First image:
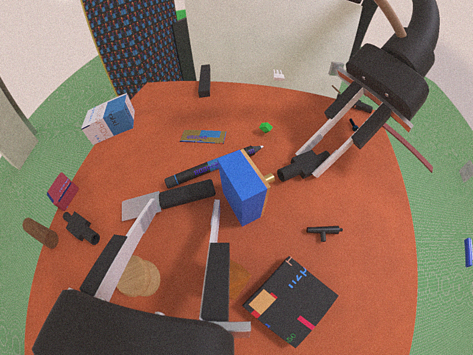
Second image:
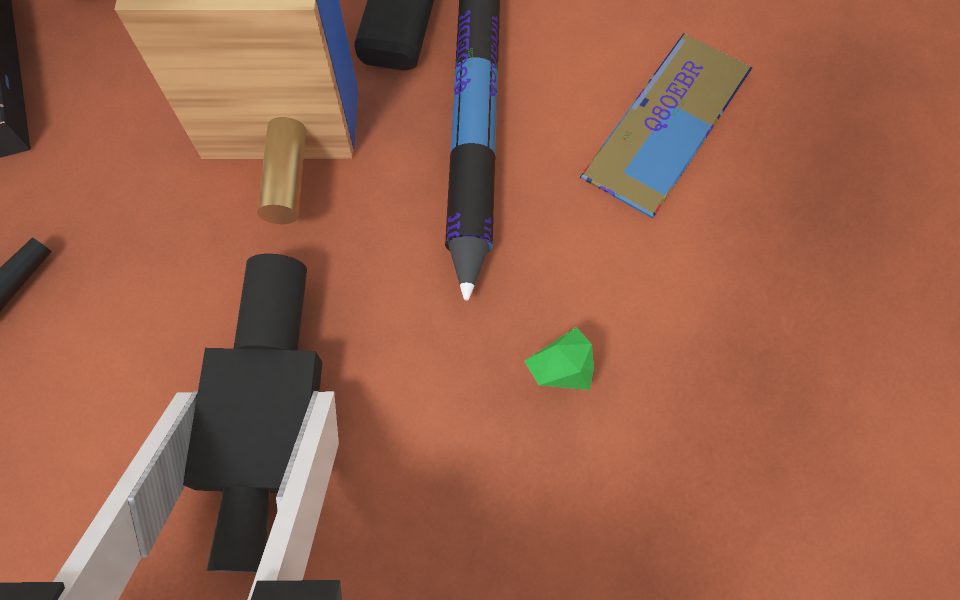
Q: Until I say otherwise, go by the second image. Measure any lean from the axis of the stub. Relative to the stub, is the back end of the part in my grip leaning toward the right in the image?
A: No
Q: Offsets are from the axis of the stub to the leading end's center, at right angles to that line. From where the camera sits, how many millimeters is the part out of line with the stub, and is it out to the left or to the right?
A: 1 mm, to the right
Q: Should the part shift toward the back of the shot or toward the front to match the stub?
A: Toward the front
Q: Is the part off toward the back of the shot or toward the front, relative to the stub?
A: Toward the back
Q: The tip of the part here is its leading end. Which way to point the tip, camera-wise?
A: Away from the camera.
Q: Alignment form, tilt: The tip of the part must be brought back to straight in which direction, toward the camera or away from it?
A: The tip must be brought back 2° away from the camera.
